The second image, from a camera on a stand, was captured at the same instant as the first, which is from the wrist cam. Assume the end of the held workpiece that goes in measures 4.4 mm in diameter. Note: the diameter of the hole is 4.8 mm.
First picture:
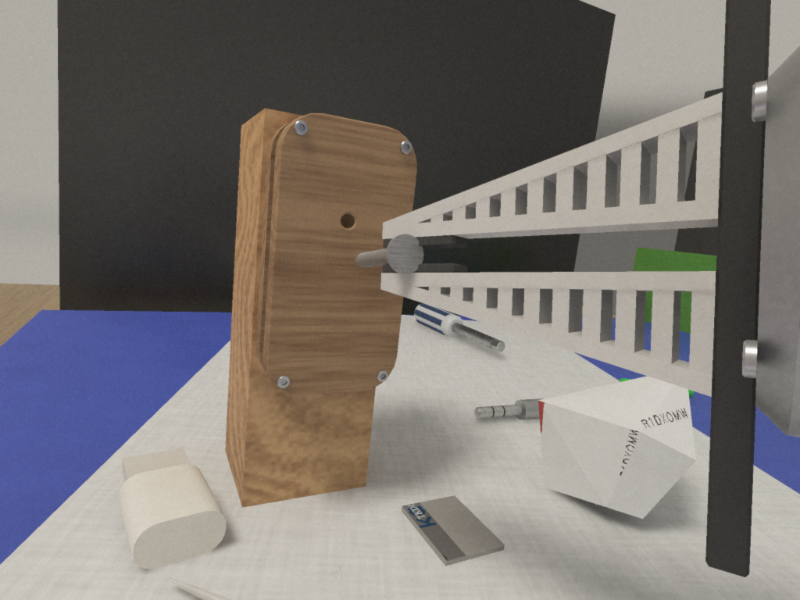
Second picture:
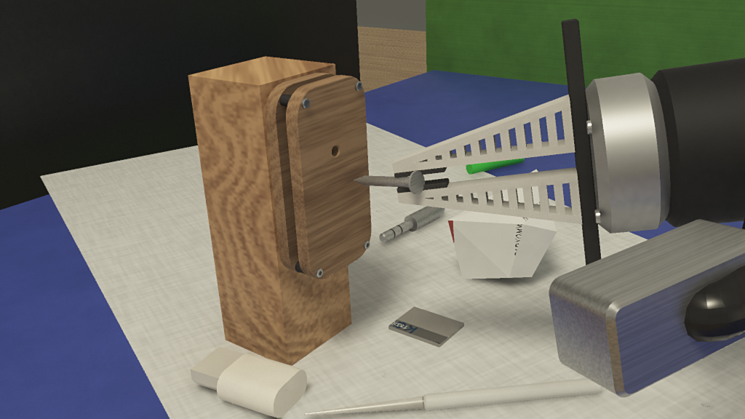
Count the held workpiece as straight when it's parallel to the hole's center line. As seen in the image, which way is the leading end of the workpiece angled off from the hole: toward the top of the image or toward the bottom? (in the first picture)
bottom

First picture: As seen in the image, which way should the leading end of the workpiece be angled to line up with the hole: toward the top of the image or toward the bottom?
top

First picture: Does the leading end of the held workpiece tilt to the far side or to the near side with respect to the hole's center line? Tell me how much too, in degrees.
far side, 4°

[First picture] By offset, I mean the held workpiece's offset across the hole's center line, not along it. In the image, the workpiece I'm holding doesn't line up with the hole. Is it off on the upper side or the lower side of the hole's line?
lower

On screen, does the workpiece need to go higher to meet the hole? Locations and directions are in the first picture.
Yes
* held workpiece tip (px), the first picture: (355, 261)
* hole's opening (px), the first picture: (348, 221)
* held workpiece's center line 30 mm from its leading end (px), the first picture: (396, 255)
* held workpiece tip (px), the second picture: (354, 180)
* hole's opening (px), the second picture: (335, 151)
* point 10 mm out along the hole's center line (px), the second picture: (353, 154)
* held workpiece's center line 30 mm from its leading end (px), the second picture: (407, 182)
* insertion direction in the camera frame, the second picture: [-0.79, -0.20, 0.57]
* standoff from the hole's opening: 0.0097 m
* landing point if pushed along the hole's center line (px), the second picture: (337, 176)
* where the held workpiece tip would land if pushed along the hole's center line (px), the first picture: (344, 257)
